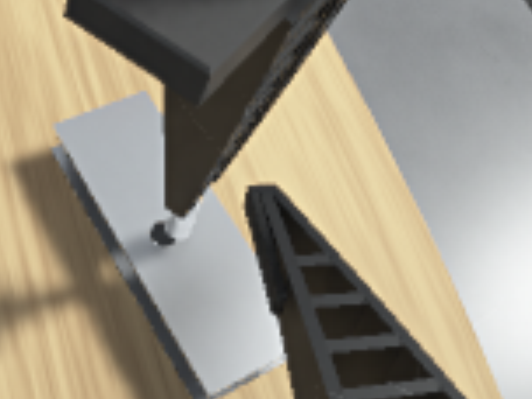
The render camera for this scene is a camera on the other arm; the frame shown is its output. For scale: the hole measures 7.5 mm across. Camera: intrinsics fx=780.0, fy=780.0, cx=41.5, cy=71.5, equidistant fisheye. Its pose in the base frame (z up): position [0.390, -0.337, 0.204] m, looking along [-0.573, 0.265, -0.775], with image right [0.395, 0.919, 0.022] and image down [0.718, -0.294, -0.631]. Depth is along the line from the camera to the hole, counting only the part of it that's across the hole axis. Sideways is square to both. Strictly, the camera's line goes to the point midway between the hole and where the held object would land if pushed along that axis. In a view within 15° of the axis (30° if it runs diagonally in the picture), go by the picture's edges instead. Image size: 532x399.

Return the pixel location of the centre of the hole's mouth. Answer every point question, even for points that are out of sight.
(164, 233)
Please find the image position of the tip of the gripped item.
(178, 227)
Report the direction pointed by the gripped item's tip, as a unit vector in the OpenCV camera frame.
[0.02, 0.59, 0.80]
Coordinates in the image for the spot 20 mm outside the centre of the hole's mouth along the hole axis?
(176, 196)
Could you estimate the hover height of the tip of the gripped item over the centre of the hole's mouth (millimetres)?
5.4 mm
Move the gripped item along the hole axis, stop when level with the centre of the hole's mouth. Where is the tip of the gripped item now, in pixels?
(174, 236)
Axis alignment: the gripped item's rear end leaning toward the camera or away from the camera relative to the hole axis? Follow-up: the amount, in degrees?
Hard to tell from this view: probably between 53.0 degrees toward and 6.0 degrees away. A closer look or another angle would help.
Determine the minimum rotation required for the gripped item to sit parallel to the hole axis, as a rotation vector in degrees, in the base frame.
[-3, -2, 0]
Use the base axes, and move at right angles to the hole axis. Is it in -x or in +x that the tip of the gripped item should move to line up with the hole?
-x
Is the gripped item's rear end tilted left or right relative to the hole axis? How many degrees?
Unclear from this view: probably between 38.0 degrees left and 14.0 degrees right. I'd look again from closer, or from another side.
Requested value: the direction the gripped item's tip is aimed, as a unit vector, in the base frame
[-0.03, 0.05, -1.00]
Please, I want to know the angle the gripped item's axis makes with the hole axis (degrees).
3.5 degrees
